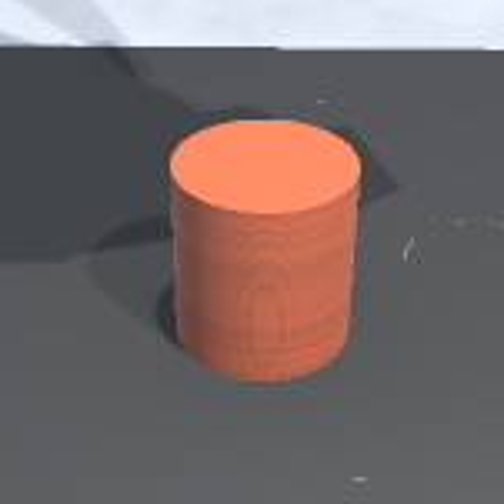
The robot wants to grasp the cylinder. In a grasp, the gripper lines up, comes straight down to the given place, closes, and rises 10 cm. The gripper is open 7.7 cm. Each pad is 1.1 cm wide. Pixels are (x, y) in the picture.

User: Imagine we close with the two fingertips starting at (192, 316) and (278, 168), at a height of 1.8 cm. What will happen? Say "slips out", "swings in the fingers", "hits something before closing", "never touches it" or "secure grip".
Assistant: secure grip
